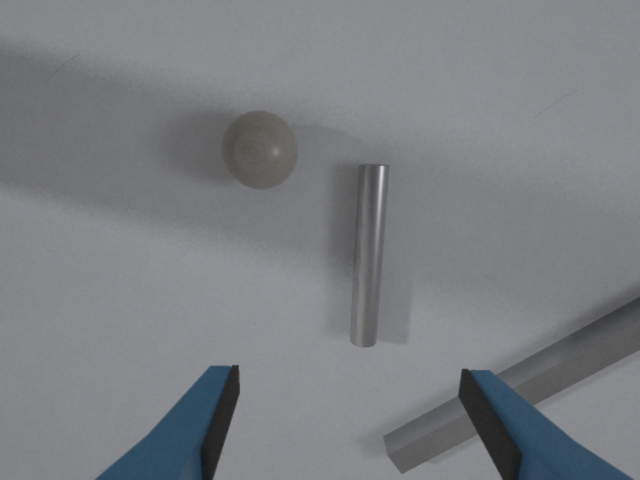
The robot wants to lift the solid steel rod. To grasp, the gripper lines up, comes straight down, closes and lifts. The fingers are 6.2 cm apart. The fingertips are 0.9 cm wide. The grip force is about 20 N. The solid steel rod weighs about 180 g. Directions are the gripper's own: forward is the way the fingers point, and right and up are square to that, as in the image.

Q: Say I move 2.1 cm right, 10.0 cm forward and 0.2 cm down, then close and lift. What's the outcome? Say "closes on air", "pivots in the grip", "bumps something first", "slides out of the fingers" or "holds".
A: closes on air

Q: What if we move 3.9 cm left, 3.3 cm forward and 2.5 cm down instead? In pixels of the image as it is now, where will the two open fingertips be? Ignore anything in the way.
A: [157, 379] and [320, 382]

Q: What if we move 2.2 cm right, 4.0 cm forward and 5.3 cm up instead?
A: [321, 176] and [499, 180]

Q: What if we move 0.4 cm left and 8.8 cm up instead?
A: [209, 29] and [489, 36]

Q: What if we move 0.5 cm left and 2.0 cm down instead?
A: [225, 435] and [434, 439]

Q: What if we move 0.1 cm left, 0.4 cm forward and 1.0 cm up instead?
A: [238, 340] and [455, 344]

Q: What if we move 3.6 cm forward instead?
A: [259, 318] and [424, 321]
